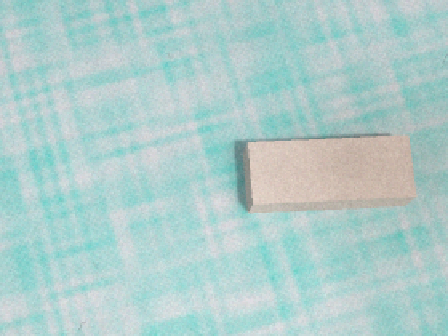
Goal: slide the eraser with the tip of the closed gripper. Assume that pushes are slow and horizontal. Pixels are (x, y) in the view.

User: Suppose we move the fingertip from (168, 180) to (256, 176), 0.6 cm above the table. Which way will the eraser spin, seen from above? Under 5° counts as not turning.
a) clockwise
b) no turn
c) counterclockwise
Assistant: b
